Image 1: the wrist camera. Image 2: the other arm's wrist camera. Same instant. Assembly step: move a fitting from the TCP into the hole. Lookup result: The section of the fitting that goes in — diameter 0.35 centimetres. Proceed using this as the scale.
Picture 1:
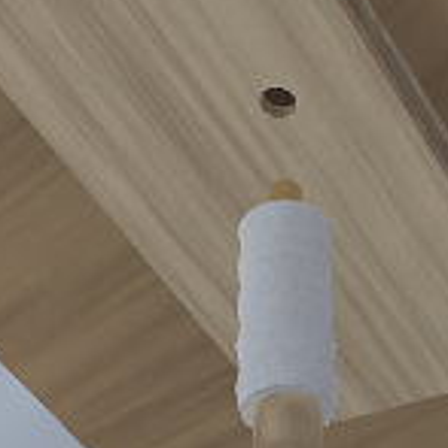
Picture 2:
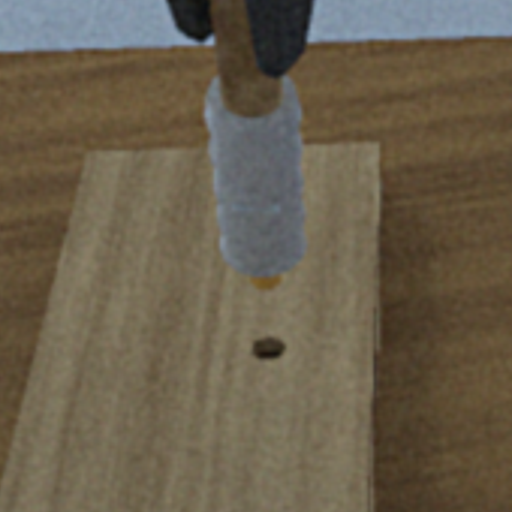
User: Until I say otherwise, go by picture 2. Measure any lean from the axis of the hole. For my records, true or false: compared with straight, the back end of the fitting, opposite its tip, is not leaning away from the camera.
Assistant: True
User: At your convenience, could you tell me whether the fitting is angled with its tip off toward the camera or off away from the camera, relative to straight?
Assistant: Away
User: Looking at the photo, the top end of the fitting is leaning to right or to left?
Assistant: right
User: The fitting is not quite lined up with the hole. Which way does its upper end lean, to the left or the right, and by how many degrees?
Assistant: To the right, 2.7°
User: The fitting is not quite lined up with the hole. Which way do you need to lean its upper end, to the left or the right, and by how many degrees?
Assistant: To the left, 2.7°
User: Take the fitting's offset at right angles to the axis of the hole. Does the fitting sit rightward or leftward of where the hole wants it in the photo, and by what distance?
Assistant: Rightward, 1 mm
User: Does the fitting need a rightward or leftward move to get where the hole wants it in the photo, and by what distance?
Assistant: Leftward, 1 mm
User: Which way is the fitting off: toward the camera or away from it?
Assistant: Toward the camera, 3 mm.
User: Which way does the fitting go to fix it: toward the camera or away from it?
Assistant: Away from the camera, 3 mm.
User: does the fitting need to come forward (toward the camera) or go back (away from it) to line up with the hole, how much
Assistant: back, 3 mm
